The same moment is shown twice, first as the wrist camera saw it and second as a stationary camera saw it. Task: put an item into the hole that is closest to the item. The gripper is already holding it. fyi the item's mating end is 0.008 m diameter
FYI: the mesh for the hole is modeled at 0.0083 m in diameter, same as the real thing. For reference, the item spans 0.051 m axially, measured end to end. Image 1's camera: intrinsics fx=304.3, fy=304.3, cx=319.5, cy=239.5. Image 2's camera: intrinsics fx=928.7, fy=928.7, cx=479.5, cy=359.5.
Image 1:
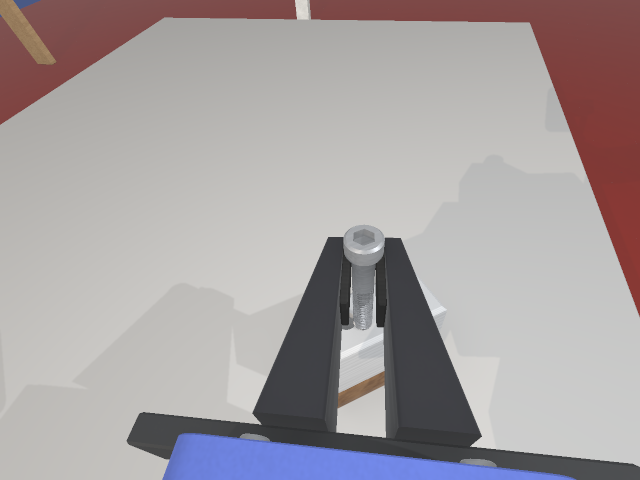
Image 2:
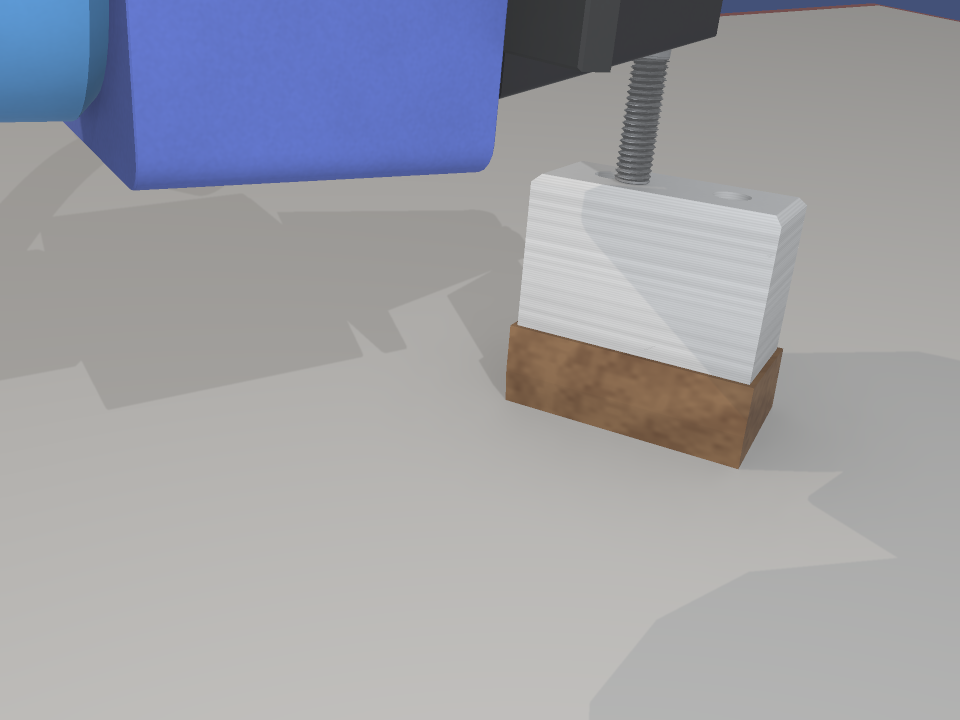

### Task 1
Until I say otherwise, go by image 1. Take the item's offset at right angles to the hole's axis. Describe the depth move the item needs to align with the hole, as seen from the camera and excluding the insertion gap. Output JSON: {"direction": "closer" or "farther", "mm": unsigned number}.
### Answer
{"direction": "farther", "mm": 1.1}
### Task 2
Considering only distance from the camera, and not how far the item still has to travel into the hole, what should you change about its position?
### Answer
Move it farther from the camera
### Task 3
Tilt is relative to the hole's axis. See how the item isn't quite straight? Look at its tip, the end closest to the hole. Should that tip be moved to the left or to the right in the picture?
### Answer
Right
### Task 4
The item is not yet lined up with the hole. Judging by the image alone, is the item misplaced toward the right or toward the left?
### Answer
Toward the right
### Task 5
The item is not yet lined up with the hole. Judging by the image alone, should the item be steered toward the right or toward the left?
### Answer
Toward the left
